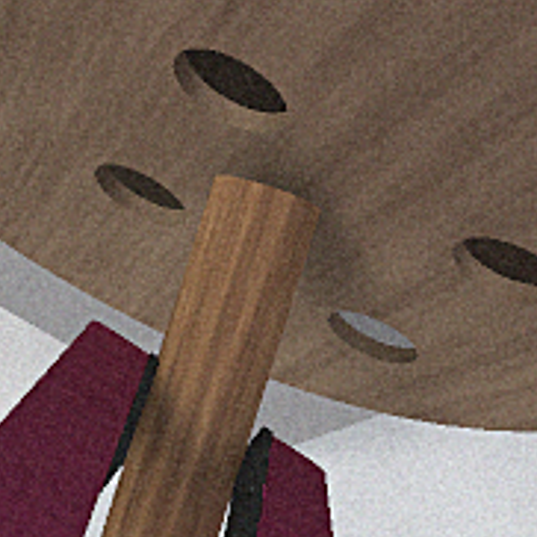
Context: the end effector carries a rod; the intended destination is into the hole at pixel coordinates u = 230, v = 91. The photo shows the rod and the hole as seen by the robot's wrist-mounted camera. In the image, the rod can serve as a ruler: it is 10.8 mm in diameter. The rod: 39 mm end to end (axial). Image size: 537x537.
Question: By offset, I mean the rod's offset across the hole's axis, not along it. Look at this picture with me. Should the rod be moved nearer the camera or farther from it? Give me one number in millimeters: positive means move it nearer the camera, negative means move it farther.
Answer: +11 mm

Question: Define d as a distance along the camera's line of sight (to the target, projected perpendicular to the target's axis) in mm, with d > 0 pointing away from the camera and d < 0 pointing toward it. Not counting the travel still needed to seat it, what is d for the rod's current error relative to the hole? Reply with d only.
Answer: 11

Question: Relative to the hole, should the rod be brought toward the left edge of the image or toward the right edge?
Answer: It should be brought toward the left edge.

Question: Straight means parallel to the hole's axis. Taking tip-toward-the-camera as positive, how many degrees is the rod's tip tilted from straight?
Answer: 16.9 degrees

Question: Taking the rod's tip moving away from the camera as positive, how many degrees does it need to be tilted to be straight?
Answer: 16.9°

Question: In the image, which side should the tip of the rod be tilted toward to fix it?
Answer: Right

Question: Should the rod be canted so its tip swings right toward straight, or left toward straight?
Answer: Right
